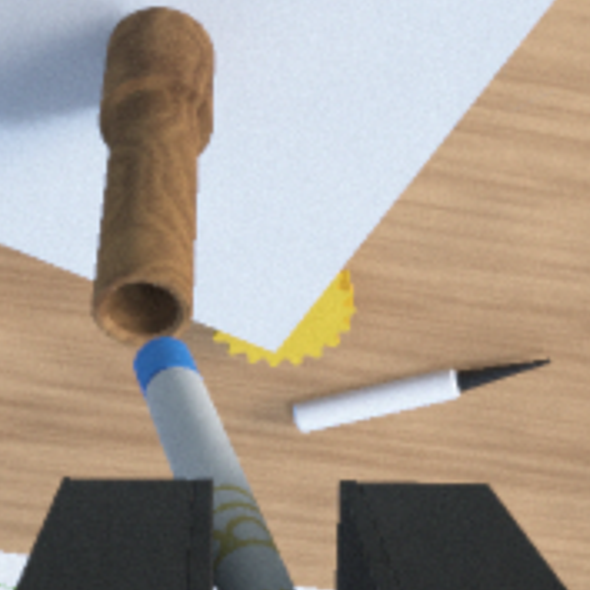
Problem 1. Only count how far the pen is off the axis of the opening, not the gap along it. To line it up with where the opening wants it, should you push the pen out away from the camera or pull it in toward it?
Push out

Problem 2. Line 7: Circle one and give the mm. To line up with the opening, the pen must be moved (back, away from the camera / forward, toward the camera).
Back, away from the camera, 3.0 mm

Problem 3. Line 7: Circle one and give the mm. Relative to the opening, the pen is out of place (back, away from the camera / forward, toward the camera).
Forward, toward the camera, 3.0 mm

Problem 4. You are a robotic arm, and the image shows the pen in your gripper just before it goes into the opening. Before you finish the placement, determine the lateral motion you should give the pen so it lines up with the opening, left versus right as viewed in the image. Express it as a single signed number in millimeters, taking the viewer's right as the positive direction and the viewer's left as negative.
-2.8 mm

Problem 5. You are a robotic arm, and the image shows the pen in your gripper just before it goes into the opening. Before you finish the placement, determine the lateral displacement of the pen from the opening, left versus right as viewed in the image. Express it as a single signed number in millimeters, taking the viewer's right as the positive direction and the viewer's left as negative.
+2.8 mm

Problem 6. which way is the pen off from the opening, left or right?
right

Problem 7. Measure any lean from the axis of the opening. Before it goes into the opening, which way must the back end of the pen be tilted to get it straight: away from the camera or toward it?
The back end must be tilted 16.0° away from the camera.

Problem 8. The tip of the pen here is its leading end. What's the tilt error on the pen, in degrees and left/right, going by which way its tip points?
12.8° left

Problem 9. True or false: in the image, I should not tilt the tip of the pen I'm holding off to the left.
True
